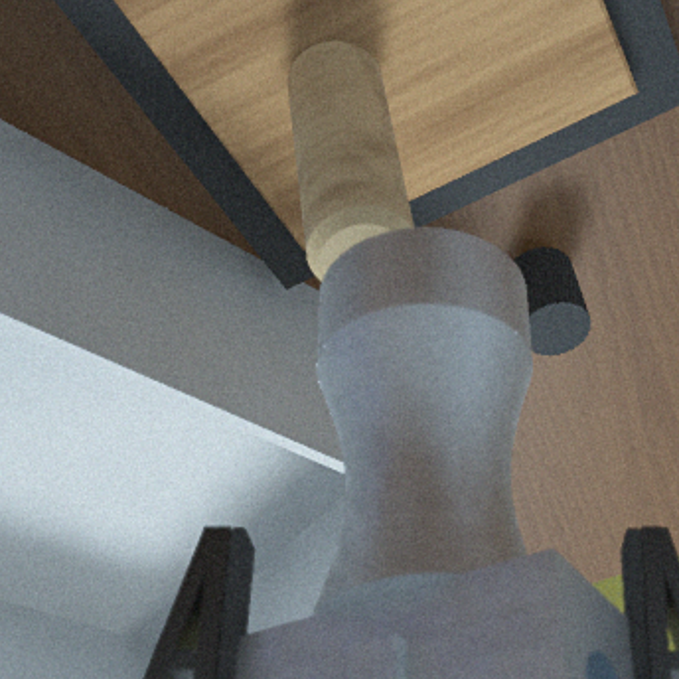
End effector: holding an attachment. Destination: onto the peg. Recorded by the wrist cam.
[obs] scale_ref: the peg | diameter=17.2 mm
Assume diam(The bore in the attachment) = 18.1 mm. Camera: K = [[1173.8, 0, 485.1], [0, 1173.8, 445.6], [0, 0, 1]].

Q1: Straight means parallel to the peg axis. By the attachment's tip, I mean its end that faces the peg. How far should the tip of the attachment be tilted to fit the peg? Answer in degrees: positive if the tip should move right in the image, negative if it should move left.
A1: -7.5°

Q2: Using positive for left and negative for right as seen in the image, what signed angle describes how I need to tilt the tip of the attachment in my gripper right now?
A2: 7.5°

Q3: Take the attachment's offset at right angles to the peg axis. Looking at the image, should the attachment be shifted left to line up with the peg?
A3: Yes

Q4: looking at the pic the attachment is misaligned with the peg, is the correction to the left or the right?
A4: to the left

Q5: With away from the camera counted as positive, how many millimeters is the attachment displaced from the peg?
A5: -14 mm

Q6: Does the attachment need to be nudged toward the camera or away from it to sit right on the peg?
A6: Away from it

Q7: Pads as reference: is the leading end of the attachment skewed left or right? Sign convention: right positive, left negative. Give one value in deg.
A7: -2.9

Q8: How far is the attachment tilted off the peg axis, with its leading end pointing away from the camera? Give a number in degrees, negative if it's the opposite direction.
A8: -7.6

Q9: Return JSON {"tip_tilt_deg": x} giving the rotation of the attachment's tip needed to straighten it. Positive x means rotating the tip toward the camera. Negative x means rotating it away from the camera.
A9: {"tip_tilt_deg": -7.6}

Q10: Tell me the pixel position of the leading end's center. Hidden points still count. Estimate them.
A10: (423, 297)

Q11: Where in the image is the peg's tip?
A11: (363, 258)

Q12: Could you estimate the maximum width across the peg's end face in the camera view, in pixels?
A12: 87 px

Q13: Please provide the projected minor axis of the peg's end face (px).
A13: 67 px

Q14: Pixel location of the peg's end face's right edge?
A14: (406, 251)

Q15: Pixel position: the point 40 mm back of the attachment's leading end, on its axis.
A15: (431, 574)

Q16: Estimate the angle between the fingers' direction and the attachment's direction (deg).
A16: 7.1°

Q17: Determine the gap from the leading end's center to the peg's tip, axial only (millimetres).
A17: 27 mm

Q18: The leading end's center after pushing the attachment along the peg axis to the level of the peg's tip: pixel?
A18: (398, 174)

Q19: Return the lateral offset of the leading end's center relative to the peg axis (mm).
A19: 16 mm
